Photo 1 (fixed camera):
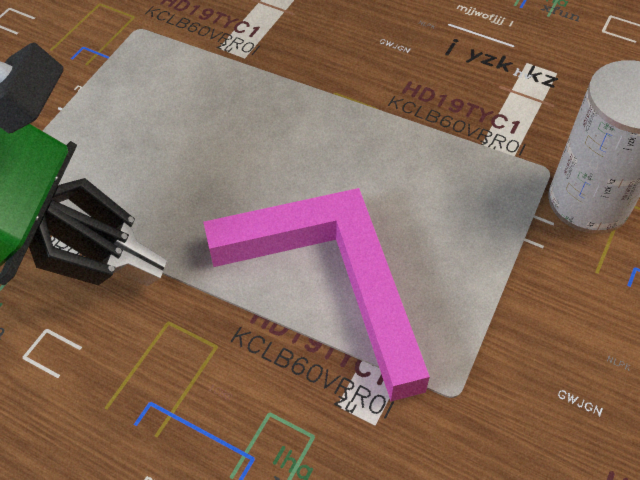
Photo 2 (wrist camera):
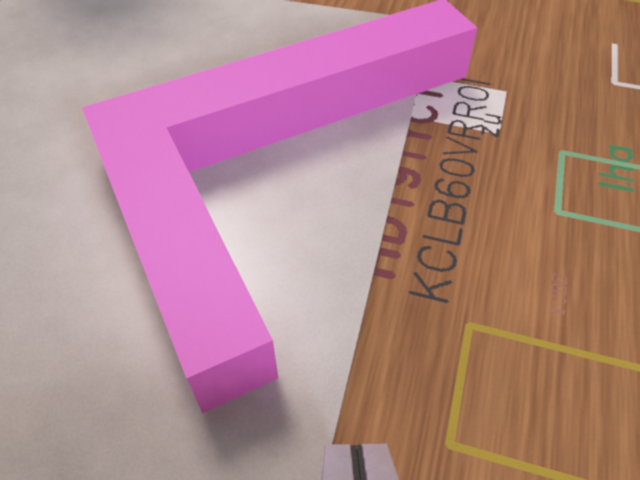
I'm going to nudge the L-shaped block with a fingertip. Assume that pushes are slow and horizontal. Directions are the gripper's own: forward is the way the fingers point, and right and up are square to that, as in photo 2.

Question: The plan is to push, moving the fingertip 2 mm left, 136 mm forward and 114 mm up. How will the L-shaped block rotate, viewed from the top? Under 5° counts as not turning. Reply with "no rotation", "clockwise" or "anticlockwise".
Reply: anticlockwise

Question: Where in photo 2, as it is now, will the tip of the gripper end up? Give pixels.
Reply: (331, 61)

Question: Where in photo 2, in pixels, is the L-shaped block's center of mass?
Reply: (257, 143)
